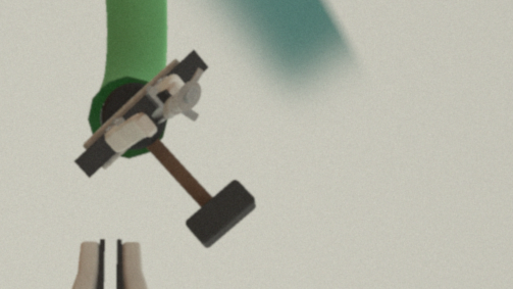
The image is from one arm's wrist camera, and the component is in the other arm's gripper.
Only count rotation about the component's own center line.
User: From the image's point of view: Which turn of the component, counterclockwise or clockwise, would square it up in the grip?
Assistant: clockwise
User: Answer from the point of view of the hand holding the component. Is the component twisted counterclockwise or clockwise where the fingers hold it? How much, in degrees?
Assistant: clockwise, 16°
